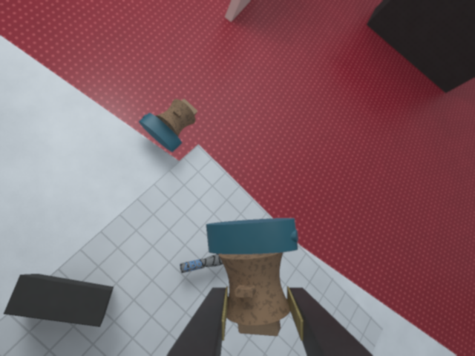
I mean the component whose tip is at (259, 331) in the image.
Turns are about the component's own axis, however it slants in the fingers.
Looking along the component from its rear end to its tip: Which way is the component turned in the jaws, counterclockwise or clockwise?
Clockwise
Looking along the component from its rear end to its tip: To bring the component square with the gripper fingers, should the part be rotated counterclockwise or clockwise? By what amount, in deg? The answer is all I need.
19 degrees counterclockwise
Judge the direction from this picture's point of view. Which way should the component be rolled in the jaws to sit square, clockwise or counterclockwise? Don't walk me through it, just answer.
Counterclockwise
